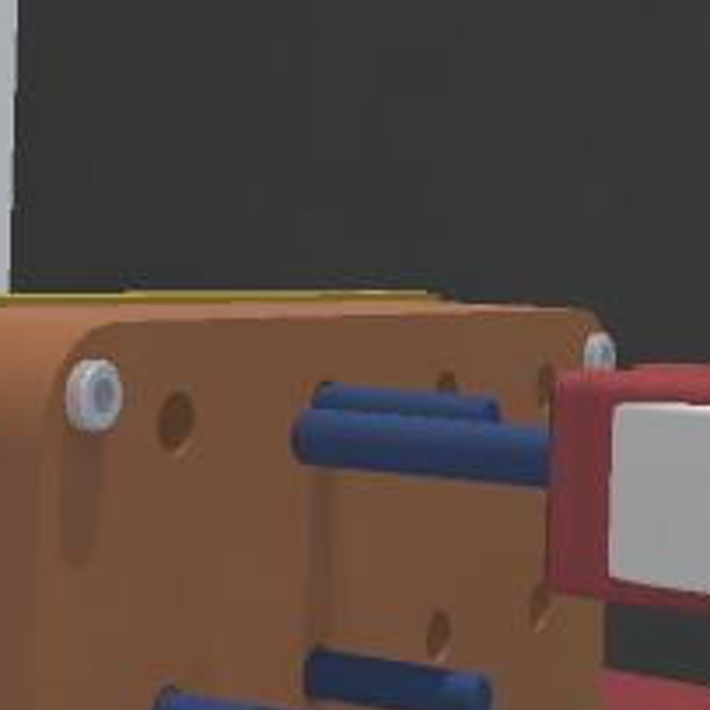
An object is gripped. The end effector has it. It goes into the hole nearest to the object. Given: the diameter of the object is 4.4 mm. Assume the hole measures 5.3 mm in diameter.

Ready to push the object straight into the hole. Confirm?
Yes. It's lined up and straight, so push it straight in.
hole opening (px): (176,423)
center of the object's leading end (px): (303,436)
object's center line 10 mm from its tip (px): (418,446)
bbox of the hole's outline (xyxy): [157, 391, 194, 456]
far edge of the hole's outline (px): (194,425)
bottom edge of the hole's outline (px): (173,456)
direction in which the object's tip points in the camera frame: [-0.83, -0.03, 0.56]
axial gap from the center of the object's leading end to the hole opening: 0.0118 m
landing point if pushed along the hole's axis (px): (176,424)
